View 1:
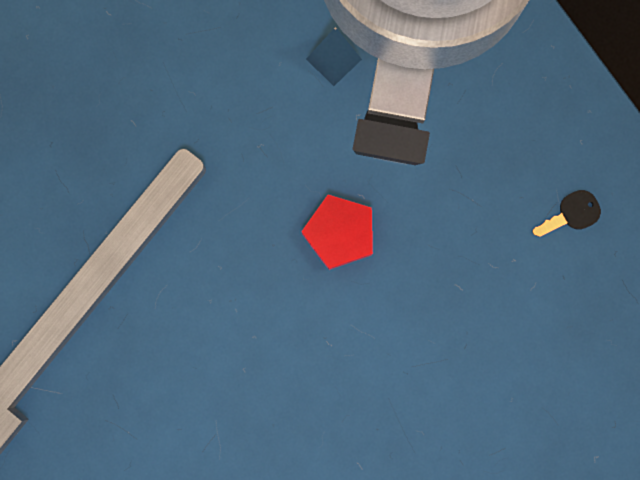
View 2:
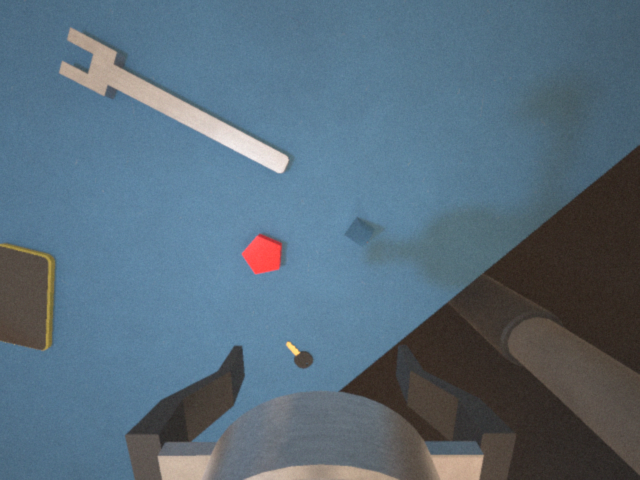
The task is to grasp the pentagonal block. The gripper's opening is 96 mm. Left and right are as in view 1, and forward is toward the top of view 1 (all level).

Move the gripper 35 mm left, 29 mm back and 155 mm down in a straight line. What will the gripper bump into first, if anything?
Nothing
